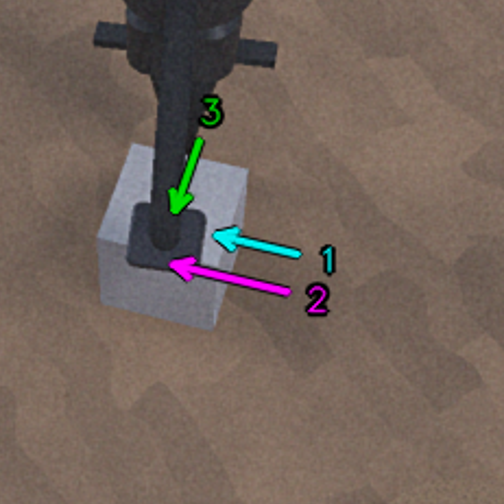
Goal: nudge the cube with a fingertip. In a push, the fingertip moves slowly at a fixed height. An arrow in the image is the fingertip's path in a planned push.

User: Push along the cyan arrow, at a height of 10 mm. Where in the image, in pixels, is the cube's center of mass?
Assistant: [173, 238]

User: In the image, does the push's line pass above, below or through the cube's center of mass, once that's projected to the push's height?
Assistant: Above it

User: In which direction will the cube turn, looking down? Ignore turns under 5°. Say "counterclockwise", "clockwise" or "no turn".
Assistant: counterclockwise
